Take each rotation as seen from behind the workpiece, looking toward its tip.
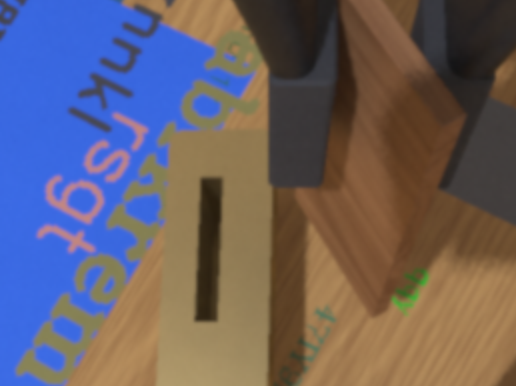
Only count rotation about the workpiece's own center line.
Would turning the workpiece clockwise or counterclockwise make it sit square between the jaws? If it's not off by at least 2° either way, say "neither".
Clockwise

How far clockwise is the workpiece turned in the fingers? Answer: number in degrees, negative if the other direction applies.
-30
